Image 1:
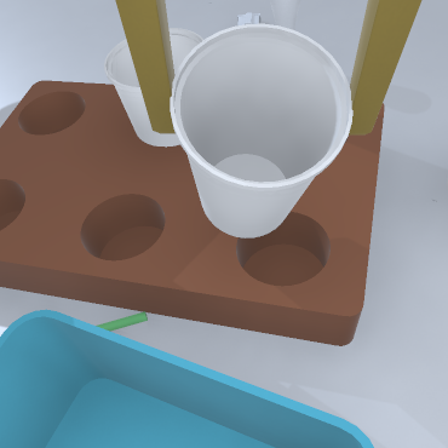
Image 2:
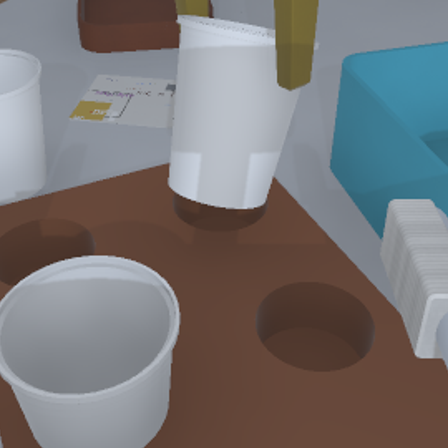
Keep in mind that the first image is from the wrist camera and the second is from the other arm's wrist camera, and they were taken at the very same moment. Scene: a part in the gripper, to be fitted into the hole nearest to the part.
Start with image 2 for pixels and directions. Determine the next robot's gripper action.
Swing the part's upper end 10.6° left and 18.9° closer to the camera, pivoting on its tip. Move the part 1.2 mm right and 18.0 mm farther from the camera. Then guide it straight in.
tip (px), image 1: (246, 194)
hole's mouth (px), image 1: (282, 246)
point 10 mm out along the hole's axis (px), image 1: (282, 230)
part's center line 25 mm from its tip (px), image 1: (251, 163)
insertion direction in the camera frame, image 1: [0.10, 0.53, 0.84]
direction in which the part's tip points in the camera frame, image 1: [-0.04, 0.20, 0.98]
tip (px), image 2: (217, 190)
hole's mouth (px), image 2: (220, 201)
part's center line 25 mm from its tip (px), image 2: (230, 123)
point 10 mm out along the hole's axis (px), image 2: (220, 180)
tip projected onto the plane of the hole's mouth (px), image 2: (217, 230)
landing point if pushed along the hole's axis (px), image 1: (249, 225)
